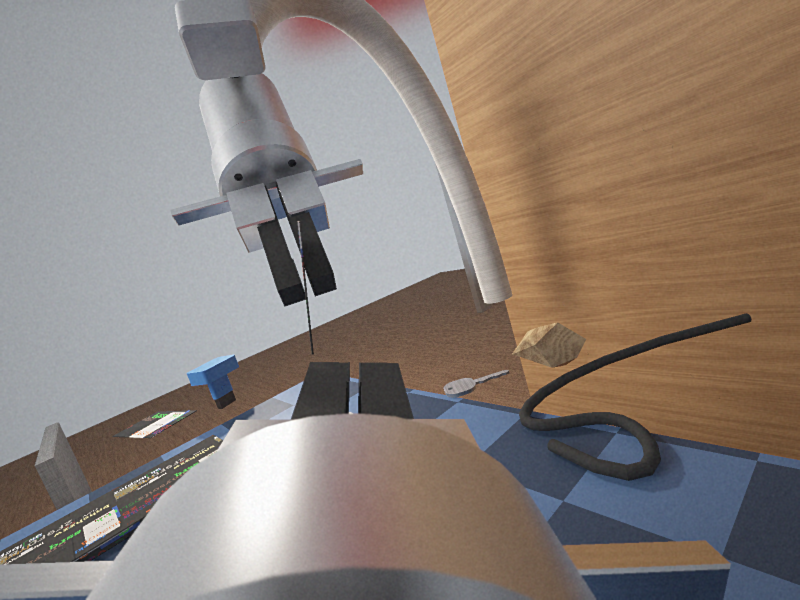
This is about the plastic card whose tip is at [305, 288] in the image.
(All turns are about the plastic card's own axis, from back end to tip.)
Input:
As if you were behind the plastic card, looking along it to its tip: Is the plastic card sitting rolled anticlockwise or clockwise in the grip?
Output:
anticlockwise
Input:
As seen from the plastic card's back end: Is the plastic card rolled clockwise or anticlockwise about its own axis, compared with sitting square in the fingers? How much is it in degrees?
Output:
13° anticlockwise
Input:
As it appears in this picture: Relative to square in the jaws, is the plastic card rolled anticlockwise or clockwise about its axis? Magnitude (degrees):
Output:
13° clockwise
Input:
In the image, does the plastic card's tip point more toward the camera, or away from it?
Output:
toward
